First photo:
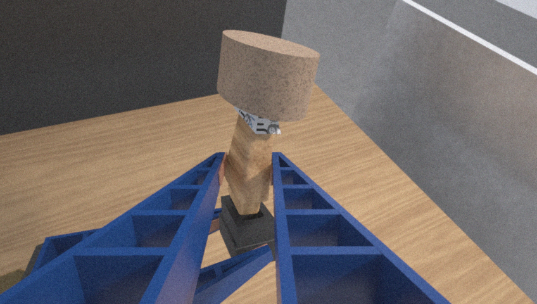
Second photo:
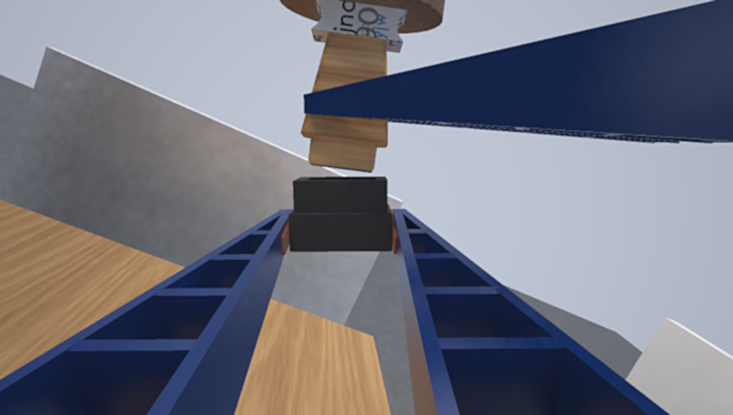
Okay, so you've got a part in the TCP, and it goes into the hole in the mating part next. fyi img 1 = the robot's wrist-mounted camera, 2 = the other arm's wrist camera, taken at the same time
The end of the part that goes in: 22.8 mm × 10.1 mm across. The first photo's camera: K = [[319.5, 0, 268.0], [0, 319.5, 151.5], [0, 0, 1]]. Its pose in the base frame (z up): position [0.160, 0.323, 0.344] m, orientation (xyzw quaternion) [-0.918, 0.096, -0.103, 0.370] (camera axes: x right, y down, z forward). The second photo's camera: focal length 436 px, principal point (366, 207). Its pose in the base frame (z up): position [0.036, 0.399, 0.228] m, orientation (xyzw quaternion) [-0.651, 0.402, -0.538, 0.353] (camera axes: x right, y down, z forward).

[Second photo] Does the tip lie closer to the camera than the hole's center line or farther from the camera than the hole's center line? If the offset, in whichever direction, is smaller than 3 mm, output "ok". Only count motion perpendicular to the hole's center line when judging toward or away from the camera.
ok
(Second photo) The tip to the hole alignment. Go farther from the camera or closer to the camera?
farther
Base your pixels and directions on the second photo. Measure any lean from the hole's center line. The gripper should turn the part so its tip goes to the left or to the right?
So the tip goes to the right.
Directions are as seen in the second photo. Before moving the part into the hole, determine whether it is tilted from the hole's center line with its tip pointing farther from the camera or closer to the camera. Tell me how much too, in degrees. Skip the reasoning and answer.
7.3° closer
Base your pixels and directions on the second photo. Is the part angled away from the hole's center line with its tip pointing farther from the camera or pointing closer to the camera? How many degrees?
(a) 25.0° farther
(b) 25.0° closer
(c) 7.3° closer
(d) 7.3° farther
c
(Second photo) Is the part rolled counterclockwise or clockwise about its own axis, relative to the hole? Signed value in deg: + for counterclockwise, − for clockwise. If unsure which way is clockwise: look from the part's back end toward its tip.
+1.2
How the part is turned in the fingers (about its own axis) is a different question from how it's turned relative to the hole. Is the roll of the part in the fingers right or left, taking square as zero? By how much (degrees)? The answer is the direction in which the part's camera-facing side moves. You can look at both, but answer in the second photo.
22.1° right
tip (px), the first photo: (242, 201)
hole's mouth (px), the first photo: (246, 206)
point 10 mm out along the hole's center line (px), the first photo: (245, 189)
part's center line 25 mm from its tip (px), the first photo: (249, 157)
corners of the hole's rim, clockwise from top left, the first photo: (229, 198), (249, 194), (265, 216), (242, 221)
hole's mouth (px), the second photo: (341, 178)
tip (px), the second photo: (341, 168)
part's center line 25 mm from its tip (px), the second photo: (350, 97)
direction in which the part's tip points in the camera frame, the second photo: [-0.13, 0.99, 0.01]
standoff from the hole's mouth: 0.37 cm
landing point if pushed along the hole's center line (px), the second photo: (341, 178)
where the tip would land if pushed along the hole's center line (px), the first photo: (242, 207)
